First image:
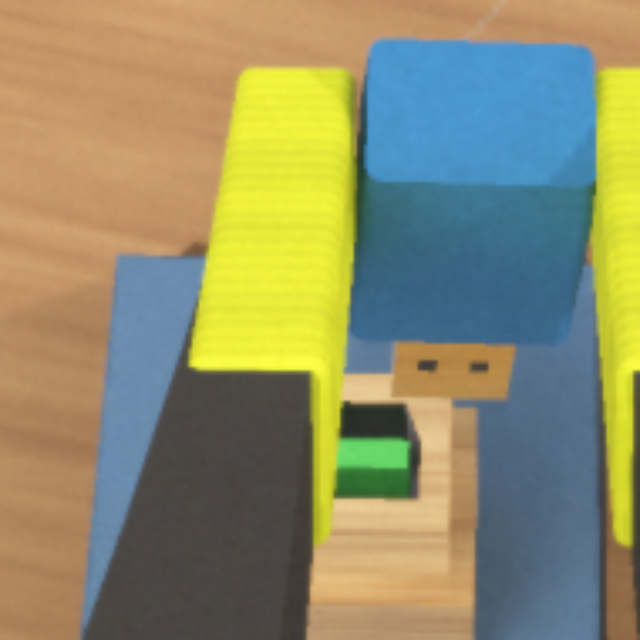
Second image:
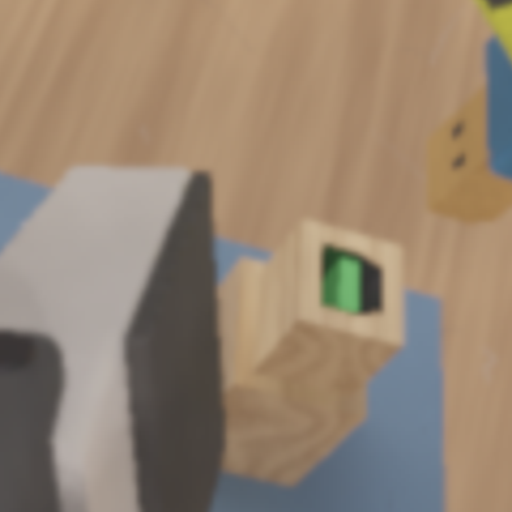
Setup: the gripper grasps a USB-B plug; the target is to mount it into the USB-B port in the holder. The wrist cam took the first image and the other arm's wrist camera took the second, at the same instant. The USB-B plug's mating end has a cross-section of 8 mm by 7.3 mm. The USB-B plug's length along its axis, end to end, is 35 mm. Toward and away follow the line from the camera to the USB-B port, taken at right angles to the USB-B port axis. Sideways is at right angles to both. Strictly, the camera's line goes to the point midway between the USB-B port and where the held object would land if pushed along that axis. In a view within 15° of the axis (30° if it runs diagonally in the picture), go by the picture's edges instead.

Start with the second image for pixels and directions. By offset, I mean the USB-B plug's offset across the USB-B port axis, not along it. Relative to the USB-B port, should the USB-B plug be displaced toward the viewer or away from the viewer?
Away from the viewer
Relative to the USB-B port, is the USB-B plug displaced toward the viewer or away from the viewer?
Toward the viewer
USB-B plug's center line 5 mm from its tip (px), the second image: (488, 160)
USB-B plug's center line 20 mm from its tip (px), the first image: (466, 222)
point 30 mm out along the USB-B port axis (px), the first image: (355, 307)
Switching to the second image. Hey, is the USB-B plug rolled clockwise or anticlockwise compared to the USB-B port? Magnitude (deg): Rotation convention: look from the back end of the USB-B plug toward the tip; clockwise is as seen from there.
1.0 degrees anticlockwise
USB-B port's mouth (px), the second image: (352, 281)
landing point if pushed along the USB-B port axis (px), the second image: (330, 328)
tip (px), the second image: (459, 186)
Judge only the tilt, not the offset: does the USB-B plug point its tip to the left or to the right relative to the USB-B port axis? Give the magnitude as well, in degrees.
4.6 degrees left
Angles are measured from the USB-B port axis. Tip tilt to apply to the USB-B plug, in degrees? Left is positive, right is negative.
-4.6°
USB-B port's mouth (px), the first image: (367, 450)
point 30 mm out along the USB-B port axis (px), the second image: (487, 129)
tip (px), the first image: (448, 350)
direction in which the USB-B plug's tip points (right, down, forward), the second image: [-0.50, 0.59, 0.64]
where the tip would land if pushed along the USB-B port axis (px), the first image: (450, 482)
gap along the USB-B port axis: 29 mm
